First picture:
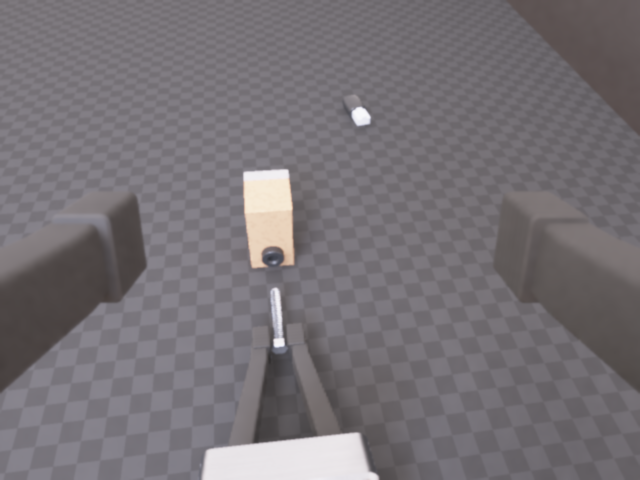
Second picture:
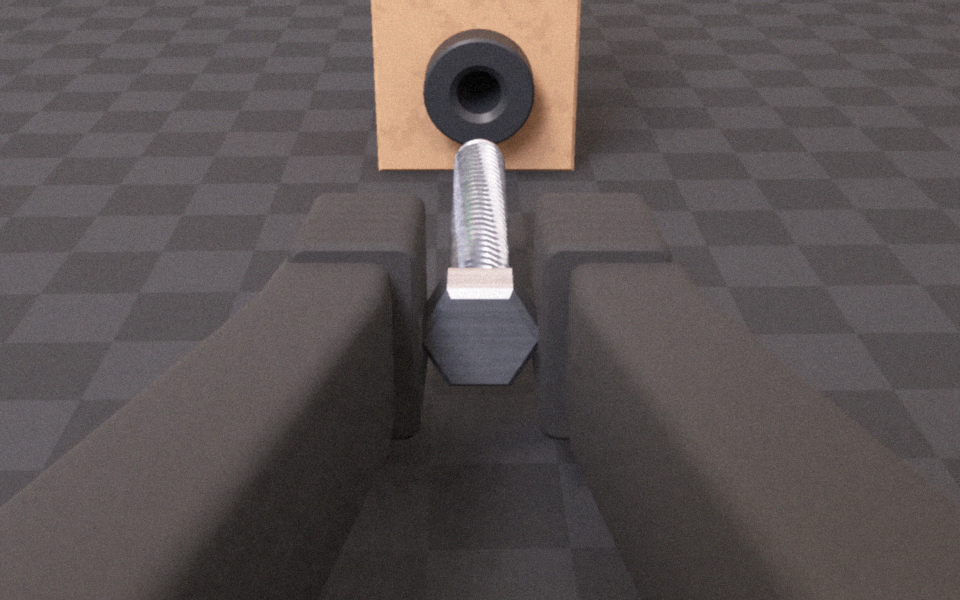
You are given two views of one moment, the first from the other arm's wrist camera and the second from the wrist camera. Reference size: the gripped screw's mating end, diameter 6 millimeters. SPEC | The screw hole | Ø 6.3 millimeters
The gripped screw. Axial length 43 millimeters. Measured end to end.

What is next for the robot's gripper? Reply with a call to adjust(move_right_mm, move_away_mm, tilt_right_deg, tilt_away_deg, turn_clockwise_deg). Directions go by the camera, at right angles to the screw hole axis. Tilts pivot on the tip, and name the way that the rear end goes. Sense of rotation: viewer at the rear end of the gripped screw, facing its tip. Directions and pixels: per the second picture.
adjust(-0.1, 0.0, 0, 0, 0)
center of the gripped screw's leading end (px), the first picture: (275, 291)
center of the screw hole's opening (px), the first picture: (273, 259)
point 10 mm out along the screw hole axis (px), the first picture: (273, 271)
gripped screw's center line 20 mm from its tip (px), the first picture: (277, 317)
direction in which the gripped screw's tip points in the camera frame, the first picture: [-0.12, -0.73, 0.68]
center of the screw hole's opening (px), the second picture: (478, 94)
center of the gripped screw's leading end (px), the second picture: (479, 161)
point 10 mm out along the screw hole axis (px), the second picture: (478, 117)
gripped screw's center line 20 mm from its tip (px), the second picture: (479, 231)
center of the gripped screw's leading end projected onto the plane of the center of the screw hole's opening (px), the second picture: (479, 95)
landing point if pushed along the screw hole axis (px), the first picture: (273, 259)
